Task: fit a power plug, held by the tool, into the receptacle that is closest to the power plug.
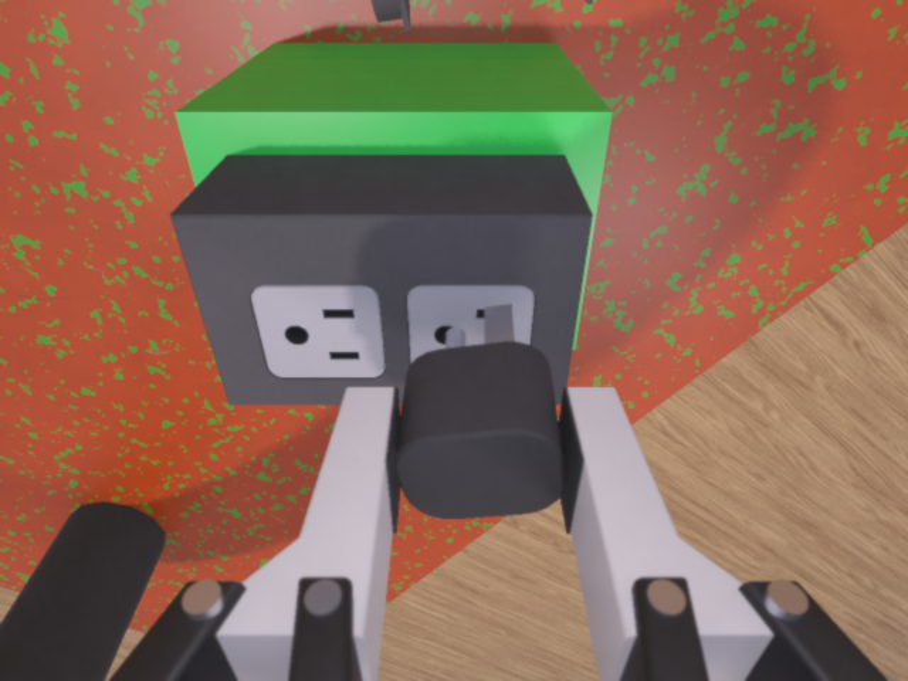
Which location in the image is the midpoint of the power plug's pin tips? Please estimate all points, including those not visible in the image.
(480, 330)

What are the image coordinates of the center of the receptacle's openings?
(470, 335)

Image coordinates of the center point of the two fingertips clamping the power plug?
(479, 424)

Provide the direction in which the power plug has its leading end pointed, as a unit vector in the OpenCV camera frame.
[0.04, -0.64, 0.77]

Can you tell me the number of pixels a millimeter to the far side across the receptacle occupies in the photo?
3.3

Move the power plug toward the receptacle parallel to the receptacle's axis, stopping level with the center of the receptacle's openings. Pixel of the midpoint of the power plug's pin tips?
(480, 324)

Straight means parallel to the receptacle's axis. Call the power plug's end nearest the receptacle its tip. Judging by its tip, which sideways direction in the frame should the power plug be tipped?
Left

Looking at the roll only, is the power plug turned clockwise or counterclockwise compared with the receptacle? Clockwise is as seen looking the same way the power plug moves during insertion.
Counterclockwise

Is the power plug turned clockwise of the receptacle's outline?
No.

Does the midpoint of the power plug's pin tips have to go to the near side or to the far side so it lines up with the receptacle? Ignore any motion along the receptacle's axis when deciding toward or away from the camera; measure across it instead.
Far side

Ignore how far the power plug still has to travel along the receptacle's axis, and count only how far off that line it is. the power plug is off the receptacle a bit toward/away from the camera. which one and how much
toward, 3 mm

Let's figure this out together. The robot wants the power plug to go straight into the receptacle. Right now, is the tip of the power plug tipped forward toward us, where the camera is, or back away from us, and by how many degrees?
Forward toward us, 3 degrees.

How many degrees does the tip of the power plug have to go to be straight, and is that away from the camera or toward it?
3°, away from the camera

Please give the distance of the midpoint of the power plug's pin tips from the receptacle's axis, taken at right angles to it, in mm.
4
